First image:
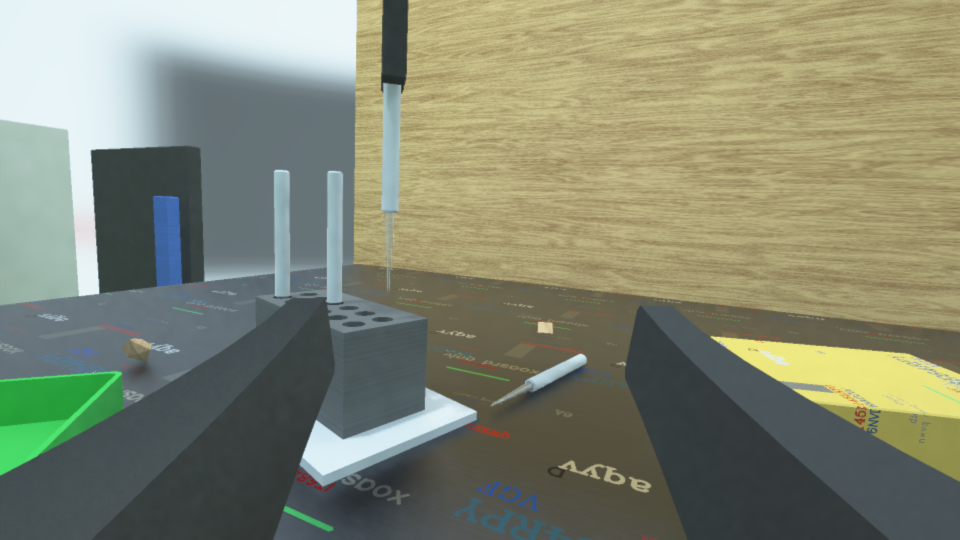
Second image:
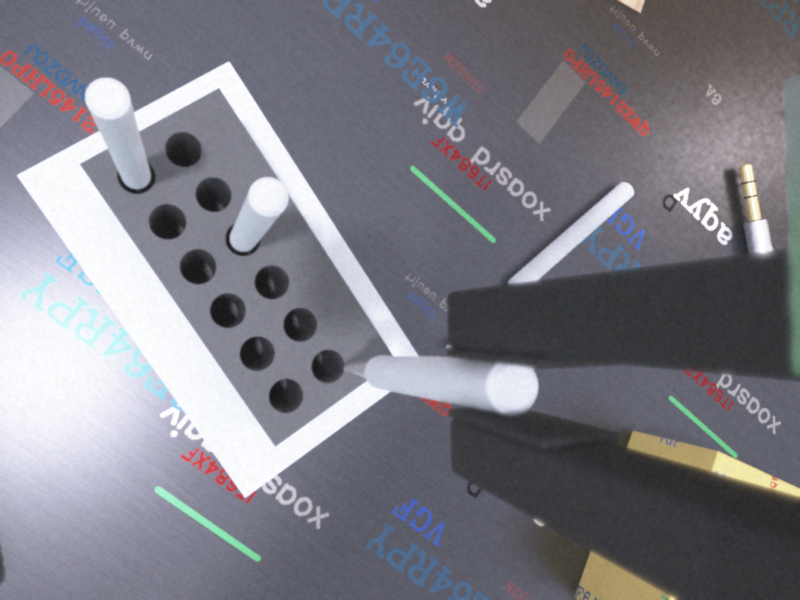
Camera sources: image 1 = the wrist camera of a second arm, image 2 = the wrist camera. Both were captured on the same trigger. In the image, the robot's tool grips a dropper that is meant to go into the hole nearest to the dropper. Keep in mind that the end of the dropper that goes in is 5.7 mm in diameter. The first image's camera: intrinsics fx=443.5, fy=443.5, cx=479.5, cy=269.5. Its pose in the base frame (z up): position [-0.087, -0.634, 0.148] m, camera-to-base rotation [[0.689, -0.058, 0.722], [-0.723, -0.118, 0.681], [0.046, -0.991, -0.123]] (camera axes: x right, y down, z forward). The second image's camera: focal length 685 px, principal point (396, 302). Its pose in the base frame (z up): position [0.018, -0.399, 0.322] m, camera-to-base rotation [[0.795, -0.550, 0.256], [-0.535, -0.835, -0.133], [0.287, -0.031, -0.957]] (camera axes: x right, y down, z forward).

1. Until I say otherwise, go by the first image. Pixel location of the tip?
(388, 292)

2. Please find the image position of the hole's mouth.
(382, 319)

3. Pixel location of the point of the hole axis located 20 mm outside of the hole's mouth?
(383, 282)

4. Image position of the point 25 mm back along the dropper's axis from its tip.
(389, 246)

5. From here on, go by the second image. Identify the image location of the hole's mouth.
(328, 366)

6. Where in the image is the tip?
(345, 368)

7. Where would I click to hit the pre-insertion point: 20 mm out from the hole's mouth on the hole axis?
(340, 370)

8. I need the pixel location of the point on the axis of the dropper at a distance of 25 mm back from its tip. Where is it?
(363, 370)

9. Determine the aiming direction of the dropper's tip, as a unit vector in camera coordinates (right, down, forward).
[-0.29, 0.07, 0.96]

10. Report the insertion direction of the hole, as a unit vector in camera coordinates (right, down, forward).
[-0.29, 0.03, 0.96]

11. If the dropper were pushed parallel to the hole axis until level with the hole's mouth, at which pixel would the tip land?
(336, 365)

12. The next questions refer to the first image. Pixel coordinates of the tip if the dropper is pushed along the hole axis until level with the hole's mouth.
(387, 319)

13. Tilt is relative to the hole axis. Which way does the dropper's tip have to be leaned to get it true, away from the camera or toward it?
Away

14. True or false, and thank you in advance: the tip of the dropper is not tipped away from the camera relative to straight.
True

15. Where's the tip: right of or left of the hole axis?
right

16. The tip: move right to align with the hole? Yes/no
no

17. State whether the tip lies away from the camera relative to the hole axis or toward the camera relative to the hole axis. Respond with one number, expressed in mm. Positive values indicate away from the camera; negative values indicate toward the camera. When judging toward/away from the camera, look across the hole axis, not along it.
0

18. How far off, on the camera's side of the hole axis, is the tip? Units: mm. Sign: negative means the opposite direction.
0

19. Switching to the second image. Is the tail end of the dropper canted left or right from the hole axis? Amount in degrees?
0°
